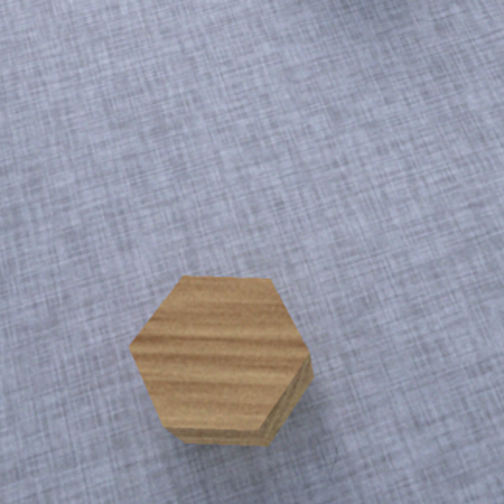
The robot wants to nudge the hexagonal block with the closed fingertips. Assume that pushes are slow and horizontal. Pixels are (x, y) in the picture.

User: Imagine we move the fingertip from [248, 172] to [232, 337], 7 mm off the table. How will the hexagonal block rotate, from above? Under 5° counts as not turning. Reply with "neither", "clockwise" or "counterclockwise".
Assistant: neither
